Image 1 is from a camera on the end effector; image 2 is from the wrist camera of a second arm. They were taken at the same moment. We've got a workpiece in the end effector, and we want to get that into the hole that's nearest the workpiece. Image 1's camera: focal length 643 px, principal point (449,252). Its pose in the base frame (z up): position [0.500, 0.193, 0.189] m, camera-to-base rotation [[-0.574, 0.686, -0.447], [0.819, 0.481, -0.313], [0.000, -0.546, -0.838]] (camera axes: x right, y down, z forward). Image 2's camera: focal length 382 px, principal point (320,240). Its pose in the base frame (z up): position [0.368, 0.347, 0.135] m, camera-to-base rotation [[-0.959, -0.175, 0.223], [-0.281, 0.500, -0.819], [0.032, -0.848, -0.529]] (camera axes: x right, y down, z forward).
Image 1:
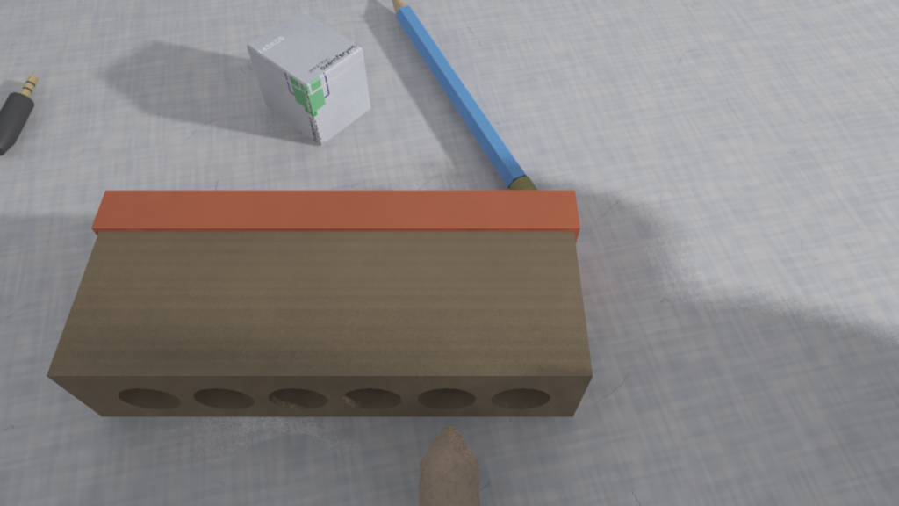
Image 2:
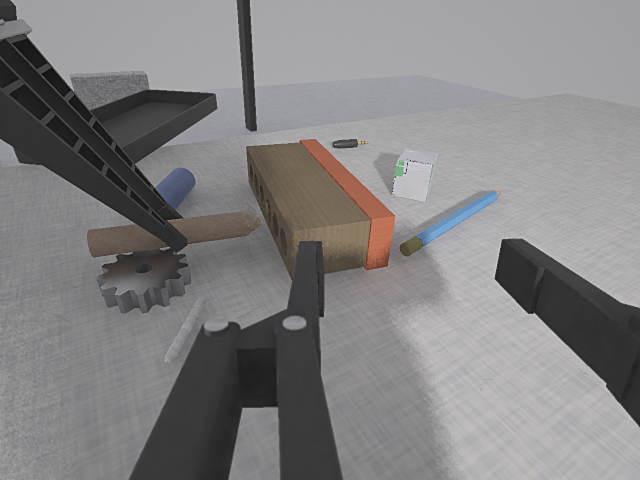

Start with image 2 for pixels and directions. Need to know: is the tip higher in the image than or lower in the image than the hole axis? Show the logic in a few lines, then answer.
Tip at (259,221), hole at (275,224)
Gap along the axis ≈ 9.6 mm
Pushed straight in, it lands at (275,219)
Its miss has a component of 5.3 px toward the top of the picture
Scale that way ≈ 1.62 px/mm
Offset = 5.3 / 1.62 = 3.3 mm
Answer: Higher
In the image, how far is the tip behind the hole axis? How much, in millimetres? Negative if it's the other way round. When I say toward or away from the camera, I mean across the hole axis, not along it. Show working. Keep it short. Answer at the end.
Image 2: tip at (259,221), hole at (275,224)
Image 1: tip at (449,428), hole at (446,399)
Let g be the gap along the axis, d the offset away from image 2's camera, and s the offset downward in image 2
s ≈ -3.2 mm
In image 2 it looks 9.0 mm out along the axis: 0.98 g + 0.18 d = 9.0
In image 1 it looks 0.8 mm across the axis (right is positive): -0.86 d + 0.5 s = 0.8
Solving: g = 9.7 mm, d = -2.8 mm
Answer: -2.8
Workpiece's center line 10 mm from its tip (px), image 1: (449,466)
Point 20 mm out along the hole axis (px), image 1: (446,472)
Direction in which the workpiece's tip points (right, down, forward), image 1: [0.00, -0.84, 0.55]
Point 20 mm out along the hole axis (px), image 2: (243,229)
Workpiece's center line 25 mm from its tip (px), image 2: (217,227)
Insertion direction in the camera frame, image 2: [0.95, -0.14, 0.29]
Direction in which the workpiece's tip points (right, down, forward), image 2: [0.95, -0.14, 0.29]
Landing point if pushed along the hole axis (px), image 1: (449,393)
